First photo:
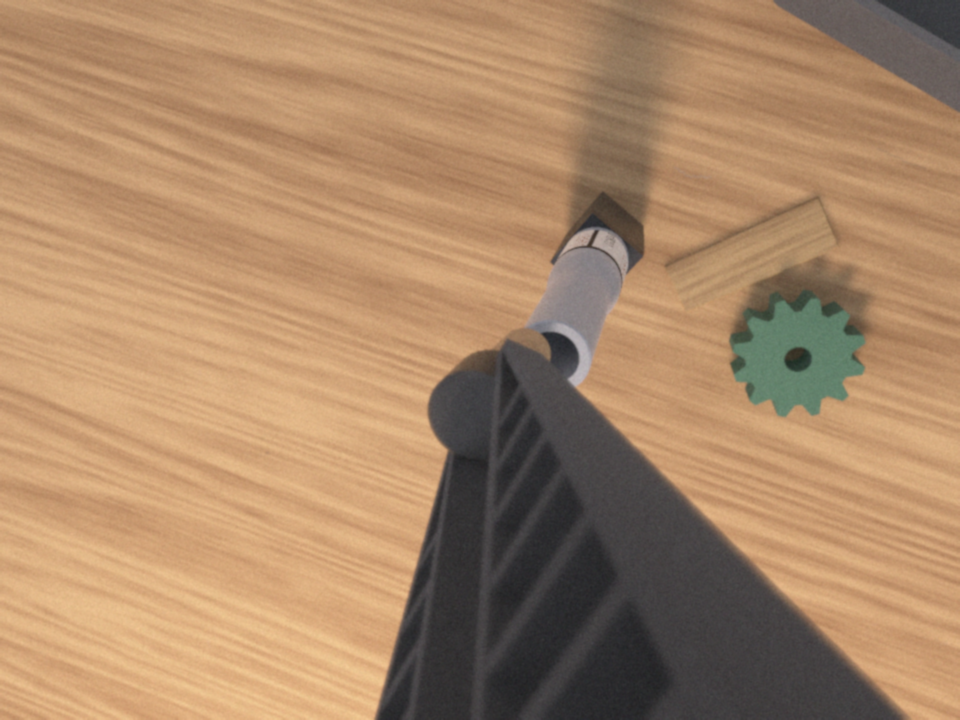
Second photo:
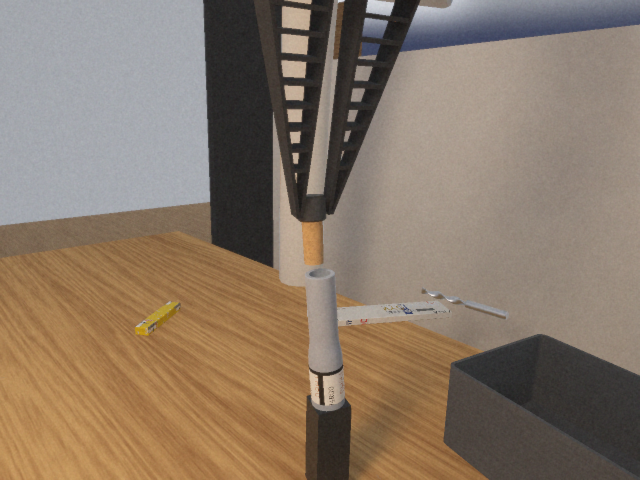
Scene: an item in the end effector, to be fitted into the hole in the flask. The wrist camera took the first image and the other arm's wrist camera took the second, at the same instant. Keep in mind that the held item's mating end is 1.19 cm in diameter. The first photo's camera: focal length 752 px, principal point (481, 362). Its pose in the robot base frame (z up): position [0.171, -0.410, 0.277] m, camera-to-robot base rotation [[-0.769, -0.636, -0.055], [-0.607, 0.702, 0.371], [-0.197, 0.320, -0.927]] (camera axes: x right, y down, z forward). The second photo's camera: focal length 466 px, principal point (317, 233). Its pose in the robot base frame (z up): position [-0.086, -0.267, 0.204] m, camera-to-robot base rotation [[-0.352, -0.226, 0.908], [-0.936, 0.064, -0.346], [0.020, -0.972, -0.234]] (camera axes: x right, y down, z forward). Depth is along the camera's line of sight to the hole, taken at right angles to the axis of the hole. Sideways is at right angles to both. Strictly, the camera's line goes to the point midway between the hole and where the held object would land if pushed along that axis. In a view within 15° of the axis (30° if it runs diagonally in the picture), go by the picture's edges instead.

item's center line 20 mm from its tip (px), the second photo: (312, 229)
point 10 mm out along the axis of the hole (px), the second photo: (318, 256)
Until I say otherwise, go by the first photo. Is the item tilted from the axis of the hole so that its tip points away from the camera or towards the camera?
away
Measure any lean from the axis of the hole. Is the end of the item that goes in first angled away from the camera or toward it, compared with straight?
away
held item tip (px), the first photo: (525, 352)
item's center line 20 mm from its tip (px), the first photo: (501, 382)
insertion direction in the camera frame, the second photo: [0.06, 0.96, 0.26]
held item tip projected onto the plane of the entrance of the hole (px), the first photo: (529, 344)
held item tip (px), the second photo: (314, 263)
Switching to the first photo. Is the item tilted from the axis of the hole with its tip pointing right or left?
right
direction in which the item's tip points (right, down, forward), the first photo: [0.28, -0.29, 0.91]
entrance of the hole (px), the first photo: (551, 357)
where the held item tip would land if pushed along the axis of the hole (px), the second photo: (314, 270)
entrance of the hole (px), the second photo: (319, 273)
